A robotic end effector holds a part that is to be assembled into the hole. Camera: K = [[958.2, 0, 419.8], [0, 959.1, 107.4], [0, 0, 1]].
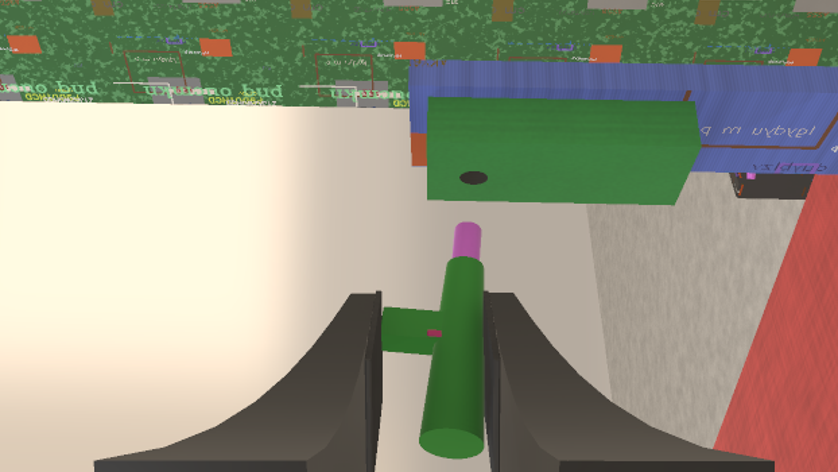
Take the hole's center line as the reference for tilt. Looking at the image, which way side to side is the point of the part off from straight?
Right
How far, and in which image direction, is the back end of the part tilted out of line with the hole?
3° to the left
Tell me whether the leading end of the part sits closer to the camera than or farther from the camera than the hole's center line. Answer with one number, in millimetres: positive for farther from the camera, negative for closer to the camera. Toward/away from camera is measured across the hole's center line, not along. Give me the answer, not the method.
-5.0
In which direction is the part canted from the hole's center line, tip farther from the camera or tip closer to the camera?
Farther
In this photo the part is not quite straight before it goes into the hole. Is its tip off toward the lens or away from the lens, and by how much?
Away from the lens, 12°
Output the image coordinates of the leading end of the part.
(468, 229)
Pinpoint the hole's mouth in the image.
(473, 177)
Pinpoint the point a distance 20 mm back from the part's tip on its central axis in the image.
(459, 346)
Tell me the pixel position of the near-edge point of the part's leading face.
(468, 221)
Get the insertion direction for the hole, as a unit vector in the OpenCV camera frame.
[0.03, -0.84, 0.54]
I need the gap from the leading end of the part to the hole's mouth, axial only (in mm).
11.5
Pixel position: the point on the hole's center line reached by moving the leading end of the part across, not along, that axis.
(473, 243)
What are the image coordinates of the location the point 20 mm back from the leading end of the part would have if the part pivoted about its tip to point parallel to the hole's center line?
(467, 360)
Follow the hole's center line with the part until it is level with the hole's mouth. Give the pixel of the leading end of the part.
(468, 162)
